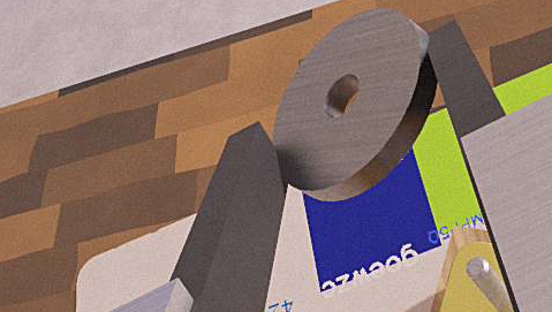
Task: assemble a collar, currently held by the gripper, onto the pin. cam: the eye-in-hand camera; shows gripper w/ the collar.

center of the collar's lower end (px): [360, 108]
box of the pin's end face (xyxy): [468, 258, 483, 274]
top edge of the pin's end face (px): [475, 259]
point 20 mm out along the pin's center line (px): [454, 239]
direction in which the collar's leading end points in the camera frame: [0.68, 0.46, 0.57]
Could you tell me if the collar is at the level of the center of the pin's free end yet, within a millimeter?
no
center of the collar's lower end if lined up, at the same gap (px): [346, 103]
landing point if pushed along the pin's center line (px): [487, 271]
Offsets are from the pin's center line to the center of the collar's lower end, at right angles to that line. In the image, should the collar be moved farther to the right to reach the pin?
No
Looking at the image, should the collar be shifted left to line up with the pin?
Yes
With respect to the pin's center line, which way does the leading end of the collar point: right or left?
right
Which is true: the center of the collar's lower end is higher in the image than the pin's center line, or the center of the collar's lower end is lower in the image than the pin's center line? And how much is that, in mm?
lower, 2.0 mm
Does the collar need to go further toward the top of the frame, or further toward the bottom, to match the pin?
Further toward the top
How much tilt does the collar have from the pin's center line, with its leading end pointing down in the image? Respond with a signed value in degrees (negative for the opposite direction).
3
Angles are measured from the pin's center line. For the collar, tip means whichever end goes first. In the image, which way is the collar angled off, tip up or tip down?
Tip down
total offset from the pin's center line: 3.5 mm
